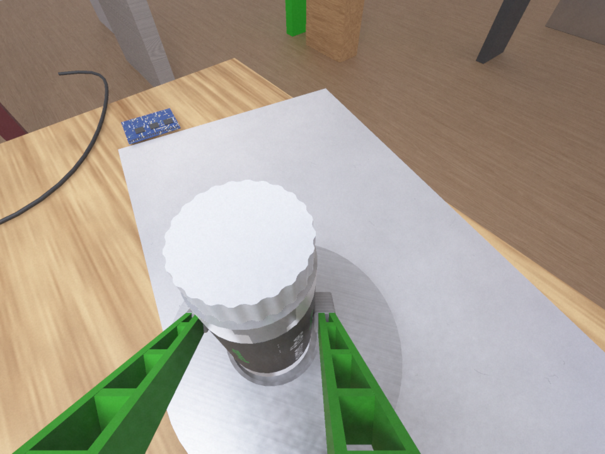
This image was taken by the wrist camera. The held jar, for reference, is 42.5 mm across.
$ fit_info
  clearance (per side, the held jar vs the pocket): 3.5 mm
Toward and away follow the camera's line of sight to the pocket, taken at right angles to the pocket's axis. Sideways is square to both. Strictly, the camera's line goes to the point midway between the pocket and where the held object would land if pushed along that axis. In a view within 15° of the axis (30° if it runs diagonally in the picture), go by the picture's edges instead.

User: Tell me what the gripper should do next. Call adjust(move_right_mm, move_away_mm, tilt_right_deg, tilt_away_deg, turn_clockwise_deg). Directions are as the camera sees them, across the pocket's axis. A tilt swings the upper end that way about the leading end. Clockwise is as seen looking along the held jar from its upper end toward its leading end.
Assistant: adjust(1.1, 2.6, 0, 0, 0)
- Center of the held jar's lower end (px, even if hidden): (271, 332)
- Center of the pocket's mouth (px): (273, 333)
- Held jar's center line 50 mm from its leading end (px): (260, 297)
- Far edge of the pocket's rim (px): (261, 294)
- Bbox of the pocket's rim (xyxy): [229, 292, 316, 381]
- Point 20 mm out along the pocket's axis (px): (270, 322)
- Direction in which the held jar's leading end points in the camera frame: [0.00, 0.58, 0.82]
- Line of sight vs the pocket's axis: 16°
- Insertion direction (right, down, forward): [0.00, 0.58, 0.82]
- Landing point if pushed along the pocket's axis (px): (272, 338)
